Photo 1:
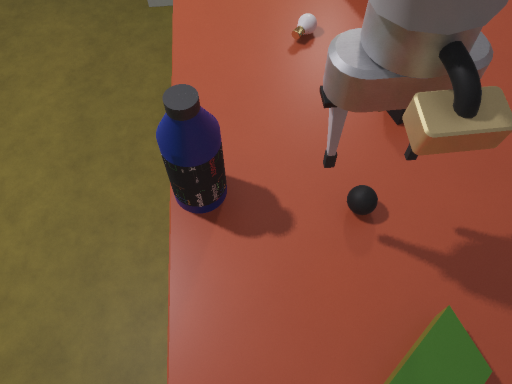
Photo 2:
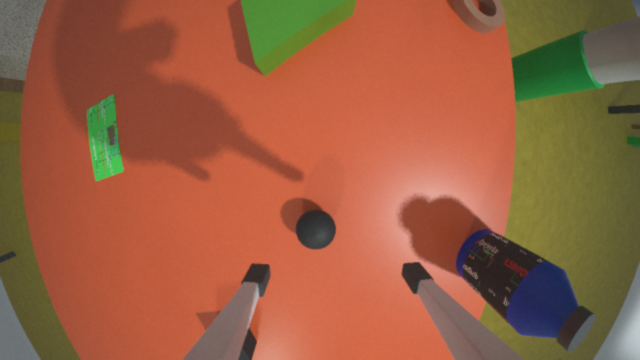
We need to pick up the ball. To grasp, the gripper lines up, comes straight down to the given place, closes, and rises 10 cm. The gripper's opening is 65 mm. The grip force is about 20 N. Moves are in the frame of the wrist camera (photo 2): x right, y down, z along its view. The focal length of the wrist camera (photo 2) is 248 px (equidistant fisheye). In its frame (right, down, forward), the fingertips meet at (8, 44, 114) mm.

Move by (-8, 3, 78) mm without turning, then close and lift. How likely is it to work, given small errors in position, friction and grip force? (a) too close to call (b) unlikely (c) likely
a
